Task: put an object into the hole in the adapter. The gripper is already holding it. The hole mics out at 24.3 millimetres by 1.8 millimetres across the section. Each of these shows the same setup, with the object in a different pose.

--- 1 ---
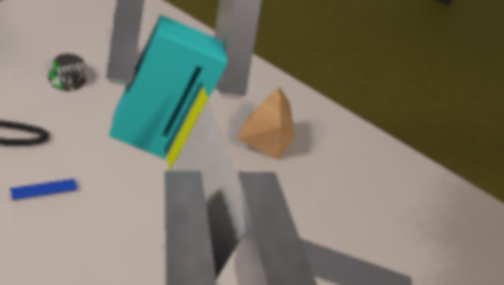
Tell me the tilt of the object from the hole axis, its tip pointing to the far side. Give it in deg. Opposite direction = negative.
-5
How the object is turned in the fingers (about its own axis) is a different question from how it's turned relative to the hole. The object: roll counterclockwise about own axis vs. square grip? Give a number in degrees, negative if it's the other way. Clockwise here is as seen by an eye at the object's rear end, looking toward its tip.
-24
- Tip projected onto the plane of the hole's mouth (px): (182, 103)

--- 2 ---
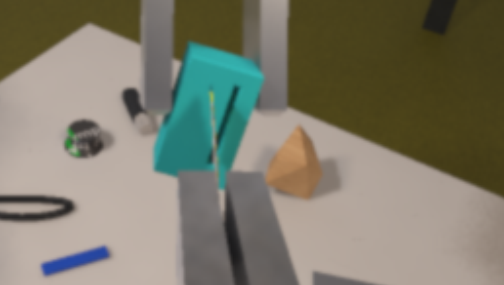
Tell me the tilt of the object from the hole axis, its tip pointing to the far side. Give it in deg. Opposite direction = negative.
-6
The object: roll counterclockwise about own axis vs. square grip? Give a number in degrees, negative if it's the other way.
6
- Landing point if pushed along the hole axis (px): (213, 119)

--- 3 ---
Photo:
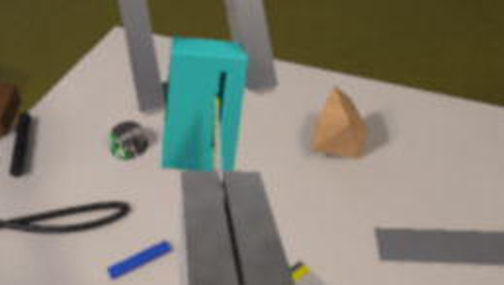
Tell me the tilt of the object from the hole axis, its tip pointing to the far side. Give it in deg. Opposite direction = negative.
-2
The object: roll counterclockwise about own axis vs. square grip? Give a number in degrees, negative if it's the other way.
0
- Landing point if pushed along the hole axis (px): (213, 121)

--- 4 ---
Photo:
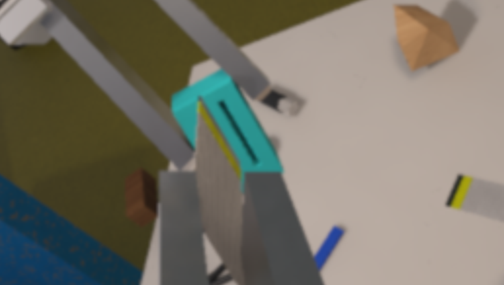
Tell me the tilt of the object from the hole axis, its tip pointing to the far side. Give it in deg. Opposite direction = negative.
-4
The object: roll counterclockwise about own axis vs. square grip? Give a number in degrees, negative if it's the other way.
31
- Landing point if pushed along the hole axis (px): (213, 99)

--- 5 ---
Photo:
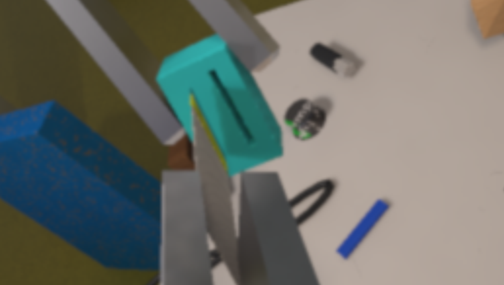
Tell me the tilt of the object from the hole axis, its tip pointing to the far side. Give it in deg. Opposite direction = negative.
-2
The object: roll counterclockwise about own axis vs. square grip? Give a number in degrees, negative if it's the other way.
26
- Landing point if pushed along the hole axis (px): (208, 119)

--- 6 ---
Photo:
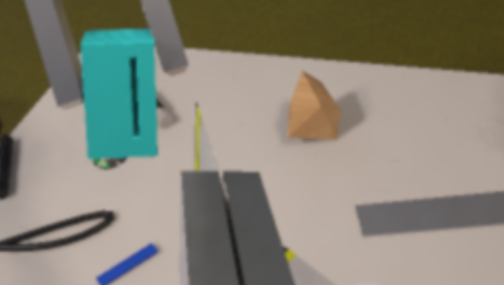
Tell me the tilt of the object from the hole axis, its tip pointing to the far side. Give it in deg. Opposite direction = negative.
1
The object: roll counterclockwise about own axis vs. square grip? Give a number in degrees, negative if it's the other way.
0
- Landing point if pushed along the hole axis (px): (192, 125)

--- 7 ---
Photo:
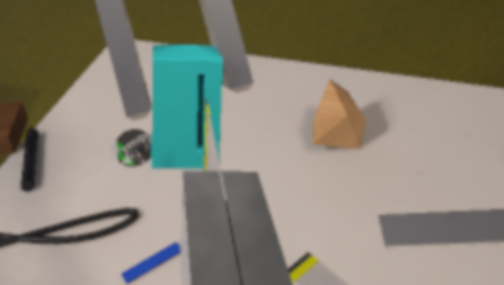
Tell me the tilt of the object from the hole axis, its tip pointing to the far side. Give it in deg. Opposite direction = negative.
0
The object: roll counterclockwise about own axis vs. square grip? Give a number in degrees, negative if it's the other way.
0
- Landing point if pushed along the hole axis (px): (200, 113)
